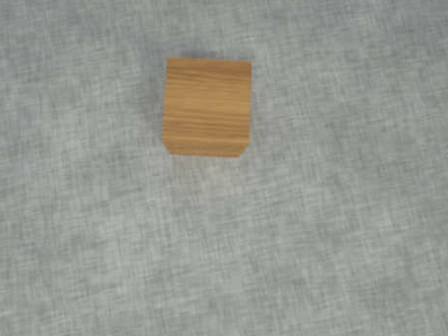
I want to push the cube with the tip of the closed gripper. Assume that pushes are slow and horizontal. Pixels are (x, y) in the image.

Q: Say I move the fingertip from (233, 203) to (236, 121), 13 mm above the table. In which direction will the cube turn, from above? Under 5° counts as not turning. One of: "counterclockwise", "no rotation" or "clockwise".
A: counterclockwise
